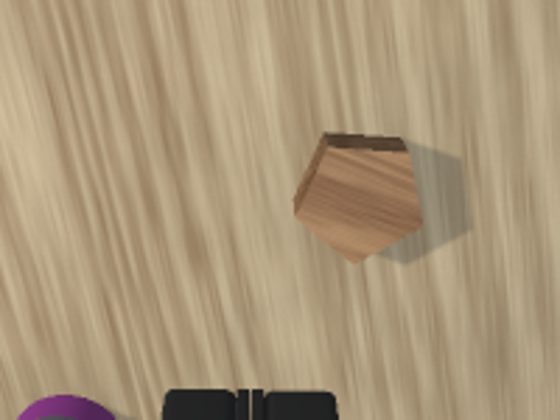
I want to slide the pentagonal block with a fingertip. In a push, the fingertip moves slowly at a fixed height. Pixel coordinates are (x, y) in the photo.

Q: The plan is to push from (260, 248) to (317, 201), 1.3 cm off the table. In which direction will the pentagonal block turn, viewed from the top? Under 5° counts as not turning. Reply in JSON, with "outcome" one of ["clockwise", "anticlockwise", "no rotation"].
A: {"outcome": "clockwise"}
